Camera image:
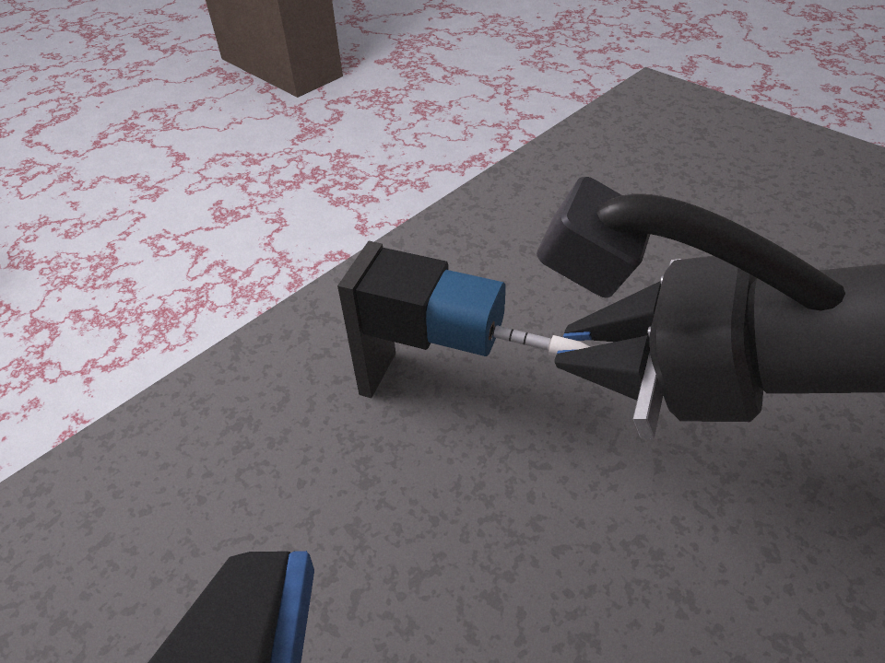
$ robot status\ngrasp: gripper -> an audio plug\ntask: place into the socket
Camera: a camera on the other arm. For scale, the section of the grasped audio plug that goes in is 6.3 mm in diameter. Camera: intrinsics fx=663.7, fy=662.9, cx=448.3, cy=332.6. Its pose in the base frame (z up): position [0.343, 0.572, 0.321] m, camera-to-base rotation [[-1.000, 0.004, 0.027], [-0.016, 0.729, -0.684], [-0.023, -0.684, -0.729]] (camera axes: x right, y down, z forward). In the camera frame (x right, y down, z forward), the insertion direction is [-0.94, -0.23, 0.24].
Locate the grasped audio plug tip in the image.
(493, 330)

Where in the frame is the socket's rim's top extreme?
(493, 324)

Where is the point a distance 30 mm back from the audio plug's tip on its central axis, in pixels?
(550, 344)

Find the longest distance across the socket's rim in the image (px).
13 px

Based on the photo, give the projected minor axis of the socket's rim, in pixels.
2 px

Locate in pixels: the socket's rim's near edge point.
(490, 330)

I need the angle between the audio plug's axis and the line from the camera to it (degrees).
80°

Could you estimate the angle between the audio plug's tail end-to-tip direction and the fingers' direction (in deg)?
25°

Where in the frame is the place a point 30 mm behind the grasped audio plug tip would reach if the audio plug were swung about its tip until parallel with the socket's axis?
(551, 344)

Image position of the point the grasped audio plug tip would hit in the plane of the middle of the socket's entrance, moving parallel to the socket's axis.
(491, 330)

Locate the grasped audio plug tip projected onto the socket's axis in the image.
(493, 331)

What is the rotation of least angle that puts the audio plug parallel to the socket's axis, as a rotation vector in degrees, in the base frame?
[0, 0, 0]

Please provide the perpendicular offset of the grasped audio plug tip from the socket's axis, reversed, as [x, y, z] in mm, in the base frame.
[0.0, 0.1, -0.1]

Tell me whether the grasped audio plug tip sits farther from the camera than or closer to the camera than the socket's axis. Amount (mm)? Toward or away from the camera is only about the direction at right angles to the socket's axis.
Unclear from this view: probably between 2.0 mm closer and 10.0 mm farther. A closer look or another angle would help.

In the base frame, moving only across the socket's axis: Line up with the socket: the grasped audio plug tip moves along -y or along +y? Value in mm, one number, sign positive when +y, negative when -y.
0.1

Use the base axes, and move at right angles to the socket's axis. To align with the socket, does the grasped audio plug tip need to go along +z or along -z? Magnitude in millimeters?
-z, 0.1 mm
